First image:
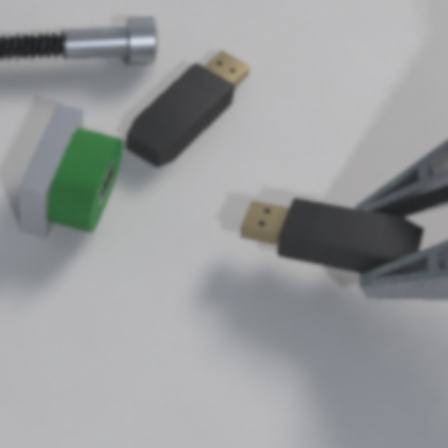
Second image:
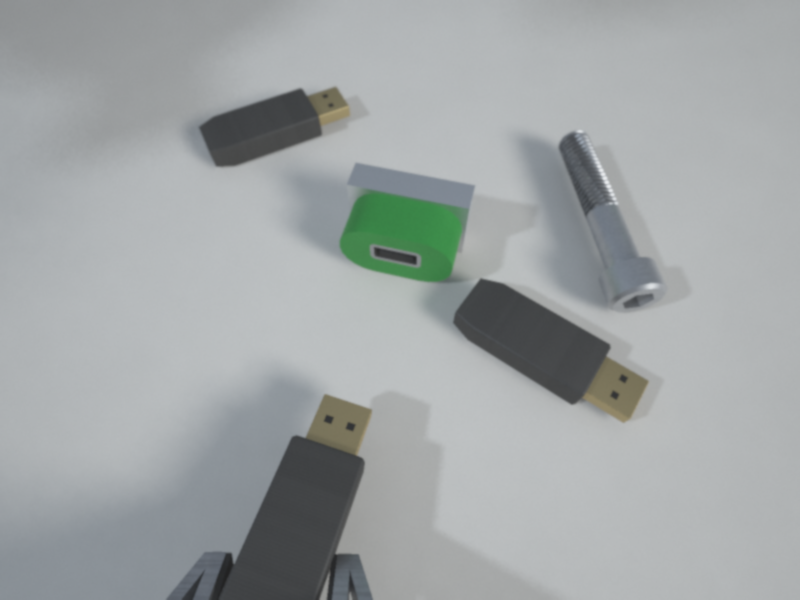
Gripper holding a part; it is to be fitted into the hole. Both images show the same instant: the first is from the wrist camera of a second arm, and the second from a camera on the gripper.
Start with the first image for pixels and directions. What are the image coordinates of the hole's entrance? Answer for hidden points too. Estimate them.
x=106, y=182
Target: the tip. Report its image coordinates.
x=245, y=218
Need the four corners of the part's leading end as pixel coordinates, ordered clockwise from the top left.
x=251, y=199, x=251, y=210, x=239, y=238, x=239, y=227
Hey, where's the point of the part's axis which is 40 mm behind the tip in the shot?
x=380, y=245
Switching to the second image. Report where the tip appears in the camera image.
x=348, y=404
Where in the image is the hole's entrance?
x=395, y=255
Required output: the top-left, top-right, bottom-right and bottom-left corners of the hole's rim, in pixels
x=373, y=246, x=417, y=255, x=416, y=265, x=374, y=256
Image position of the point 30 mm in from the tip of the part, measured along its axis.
x=296, y=535
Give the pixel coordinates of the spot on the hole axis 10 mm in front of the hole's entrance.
x=385, y=286
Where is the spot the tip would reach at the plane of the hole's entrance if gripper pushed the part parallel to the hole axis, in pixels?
x=395, y=256
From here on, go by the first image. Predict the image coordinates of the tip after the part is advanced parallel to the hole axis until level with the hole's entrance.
x=106, y=182
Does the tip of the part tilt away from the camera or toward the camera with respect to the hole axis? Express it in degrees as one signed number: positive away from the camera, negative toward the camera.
+8
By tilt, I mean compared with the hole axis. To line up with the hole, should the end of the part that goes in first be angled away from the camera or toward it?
toward
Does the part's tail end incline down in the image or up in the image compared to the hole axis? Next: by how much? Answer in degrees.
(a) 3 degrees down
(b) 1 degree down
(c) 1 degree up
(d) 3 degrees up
d
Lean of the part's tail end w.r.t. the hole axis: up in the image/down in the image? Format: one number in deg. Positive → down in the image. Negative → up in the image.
-3
